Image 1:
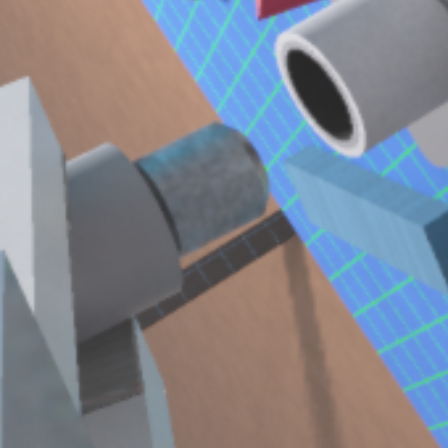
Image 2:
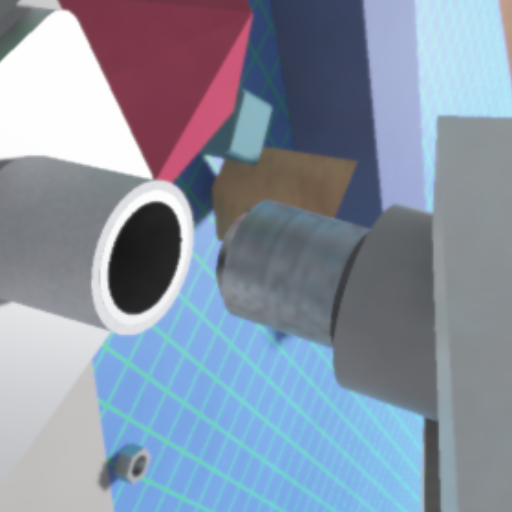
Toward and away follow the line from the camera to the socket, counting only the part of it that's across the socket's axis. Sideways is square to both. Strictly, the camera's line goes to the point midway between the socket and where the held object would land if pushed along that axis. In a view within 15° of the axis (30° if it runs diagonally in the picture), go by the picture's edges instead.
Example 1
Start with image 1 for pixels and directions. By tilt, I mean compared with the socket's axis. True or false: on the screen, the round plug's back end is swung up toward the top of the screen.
True
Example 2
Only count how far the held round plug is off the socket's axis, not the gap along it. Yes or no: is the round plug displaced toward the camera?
No
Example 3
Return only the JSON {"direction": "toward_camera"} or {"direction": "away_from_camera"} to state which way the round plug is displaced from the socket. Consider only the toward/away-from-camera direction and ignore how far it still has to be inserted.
{"direction": "away_from_camera"}
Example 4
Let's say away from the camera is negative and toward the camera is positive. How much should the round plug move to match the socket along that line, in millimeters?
+1.7 mm
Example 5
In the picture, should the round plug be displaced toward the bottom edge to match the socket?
No
